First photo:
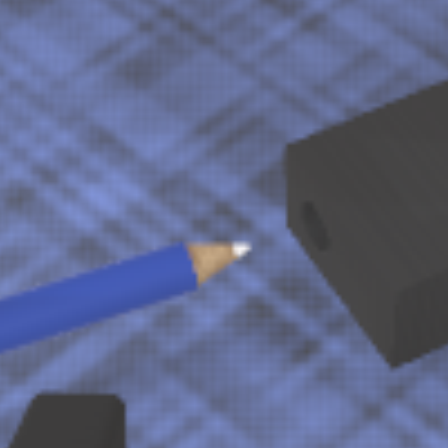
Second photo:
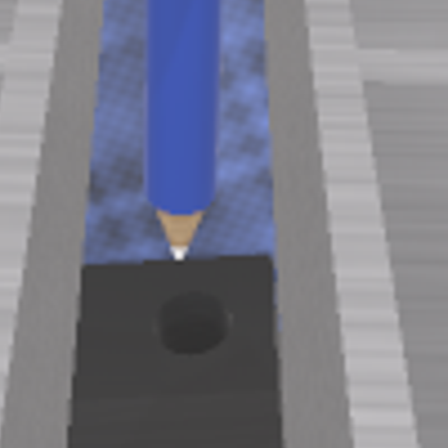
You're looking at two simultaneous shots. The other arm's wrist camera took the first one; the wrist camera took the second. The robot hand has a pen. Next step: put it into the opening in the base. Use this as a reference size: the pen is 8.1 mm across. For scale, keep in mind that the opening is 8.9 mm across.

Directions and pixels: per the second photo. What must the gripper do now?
Swing the pen's back end 6 deg left, pivoting on its leading end. Shift the pen 1 mm right and 2 mm away from the camera. Then push it straight in.

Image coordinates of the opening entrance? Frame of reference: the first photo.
(315, 226)

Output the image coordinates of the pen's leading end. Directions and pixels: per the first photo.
(248, 247)

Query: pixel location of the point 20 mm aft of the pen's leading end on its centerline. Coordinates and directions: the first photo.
(127, 285)

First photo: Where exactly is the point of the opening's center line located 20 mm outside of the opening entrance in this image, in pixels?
(202, 274)

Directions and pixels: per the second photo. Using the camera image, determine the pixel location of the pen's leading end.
(179, 257)

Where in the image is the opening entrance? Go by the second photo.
(192, 322)

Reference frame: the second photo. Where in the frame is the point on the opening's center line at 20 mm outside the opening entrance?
(176, 185)

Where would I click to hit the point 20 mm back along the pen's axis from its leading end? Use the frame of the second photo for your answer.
(181, 113)

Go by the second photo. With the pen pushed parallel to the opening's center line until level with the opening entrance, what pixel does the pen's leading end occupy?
(188, 338)

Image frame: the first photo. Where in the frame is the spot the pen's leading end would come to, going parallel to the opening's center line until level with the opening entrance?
(316, 218)
